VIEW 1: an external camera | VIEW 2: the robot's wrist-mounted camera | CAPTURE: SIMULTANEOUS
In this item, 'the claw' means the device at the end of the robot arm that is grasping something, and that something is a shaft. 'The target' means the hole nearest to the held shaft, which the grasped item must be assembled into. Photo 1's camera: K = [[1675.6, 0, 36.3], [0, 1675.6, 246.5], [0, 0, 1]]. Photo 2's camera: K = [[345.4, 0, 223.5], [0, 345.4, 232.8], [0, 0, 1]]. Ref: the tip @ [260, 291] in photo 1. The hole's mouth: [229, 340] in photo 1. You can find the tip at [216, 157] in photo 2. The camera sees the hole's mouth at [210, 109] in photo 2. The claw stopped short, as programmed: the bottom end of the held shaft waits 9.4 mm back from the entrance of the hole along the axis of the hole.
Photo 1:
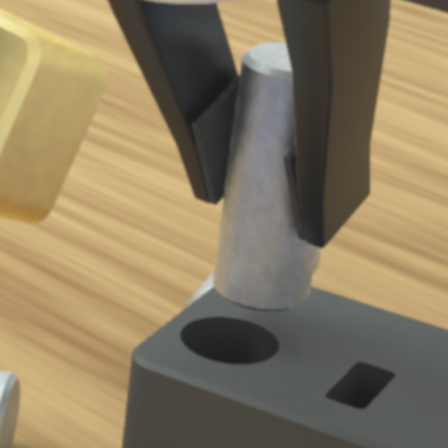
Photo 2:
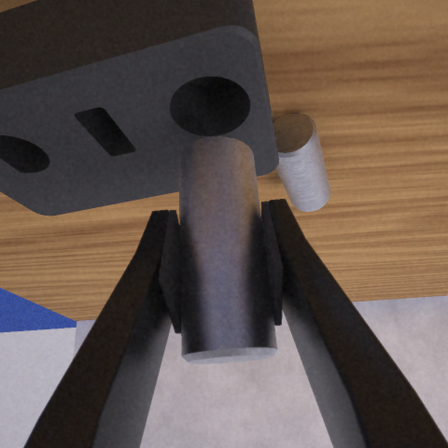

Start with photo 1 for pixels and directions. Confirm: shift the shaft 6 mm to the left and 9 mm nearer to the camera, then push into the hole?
Yes. It's already straight, so go ahead.
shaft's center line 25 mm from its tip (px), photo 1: [273, 198]
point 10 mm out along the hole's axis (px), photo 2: [212, 136]
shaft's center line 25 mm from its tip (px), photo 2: [221, 229]
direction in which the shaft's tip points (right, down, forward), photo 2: [-0.07, -0.91, 0.41]
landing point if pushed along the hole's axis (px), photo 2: [214, 134]
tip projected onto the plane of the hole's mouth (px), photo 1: [255, 325]
